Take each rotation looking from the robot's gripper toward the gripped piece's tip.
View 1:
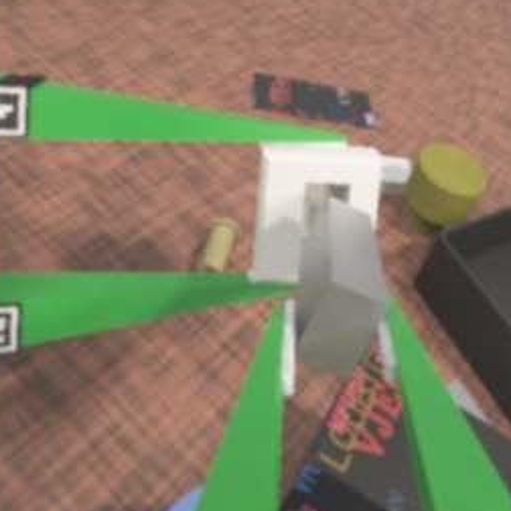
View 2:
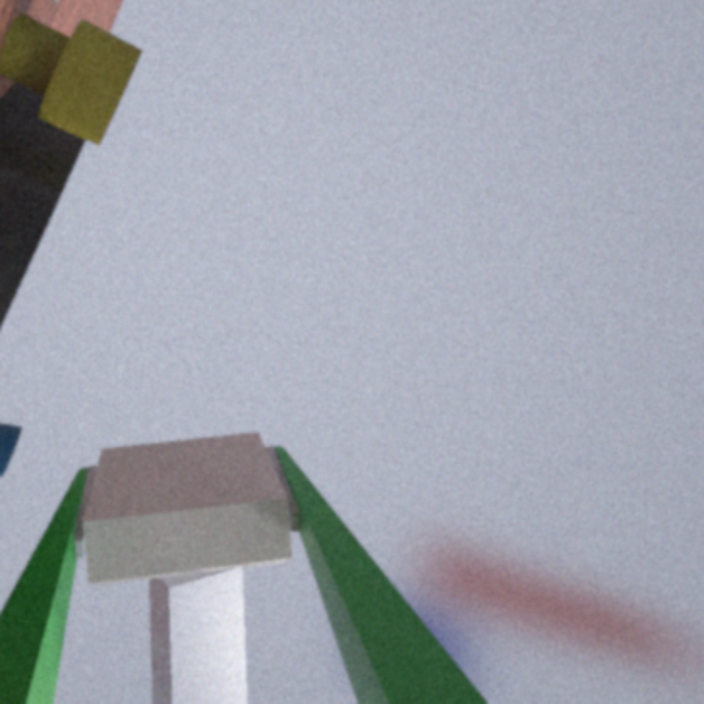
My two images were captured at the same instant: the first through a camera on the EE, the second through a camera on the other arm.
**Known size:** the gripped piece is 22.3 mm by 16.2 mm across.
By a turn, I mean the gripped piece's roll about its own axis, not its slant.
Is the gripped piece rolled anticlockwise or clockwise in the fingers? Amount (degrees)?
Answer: clockwise, 31 degrees
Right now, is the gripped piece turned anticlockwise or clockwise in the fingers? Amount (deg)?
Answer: clockwise, 31 degrees
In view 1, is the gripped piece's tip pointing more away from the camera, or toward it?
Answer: away
